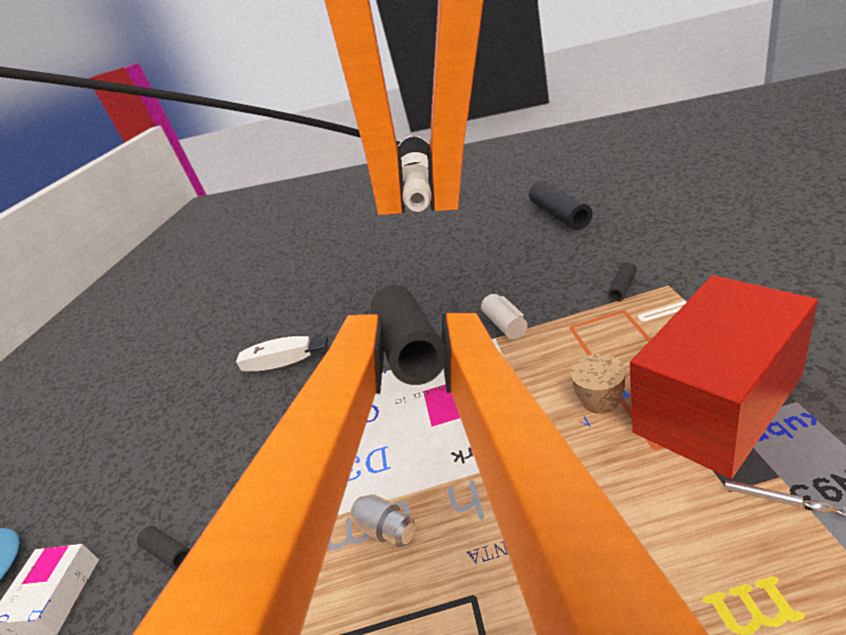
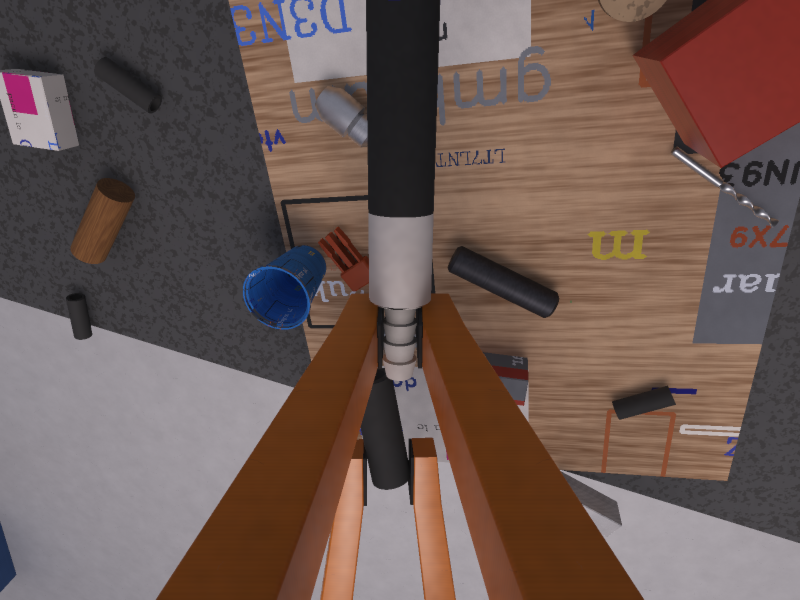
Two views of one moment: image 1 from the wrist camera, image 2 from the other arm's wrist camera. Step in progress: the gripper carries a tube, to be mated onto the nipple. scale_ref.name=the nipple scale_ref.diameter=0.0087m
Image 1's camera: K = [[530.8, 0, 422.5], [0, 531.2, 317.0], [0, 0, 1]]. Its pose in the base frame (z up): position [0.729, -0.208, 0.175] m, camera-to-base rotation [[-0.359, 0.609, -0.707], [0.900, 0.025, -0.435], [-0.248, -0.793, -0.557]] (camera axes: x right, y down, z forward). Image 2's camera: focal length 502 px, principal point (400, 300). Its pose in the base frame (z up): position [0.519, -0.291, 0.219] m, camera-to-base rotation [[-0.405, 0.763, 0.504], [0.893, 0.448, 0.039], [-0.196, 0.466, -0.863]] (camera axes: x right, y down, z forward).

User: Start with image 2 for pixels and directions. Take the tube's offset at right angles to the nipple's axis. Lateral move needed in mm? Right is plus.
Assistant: 8.1 mm
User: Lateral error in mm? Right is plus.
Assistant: -8.1 mm
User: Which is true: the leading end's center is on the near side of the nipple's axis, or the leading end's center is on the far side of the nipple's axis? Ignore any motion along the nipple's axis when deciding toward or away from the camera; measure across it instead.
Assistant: Far side
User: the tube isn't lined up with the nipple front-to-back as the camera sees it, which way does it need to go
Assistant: forward, toward the camera
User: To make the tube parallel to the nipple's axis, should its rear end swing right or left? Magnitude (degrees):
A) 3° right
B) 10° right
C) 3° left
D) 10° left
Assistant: D
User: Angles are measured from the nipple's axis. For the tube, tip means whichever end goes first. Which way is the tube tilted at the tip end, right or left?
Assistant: Left
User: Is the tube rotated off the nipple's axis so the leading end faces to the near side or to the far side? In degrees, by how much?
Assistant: Far side, 5°
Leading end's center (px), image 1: (393, 307)
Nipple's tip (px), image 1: (417, 200)
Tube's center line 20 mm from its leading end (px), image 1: (405, 331)
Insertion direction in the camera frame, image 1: [-0.03, -0.43, 0.90]
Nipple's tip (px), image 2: (399, 374)
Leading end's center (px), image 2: (370, 375)
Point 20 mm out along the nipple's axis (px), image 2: (398, 440)
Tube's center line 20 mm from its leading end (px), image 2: (382, 431)
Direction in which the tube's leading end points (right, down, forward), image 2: [-0.17, -0.95, -0.24]
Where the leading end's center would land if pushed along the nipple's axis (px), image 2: (370, 333)
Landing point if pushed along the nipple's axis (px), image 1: (394, 287)
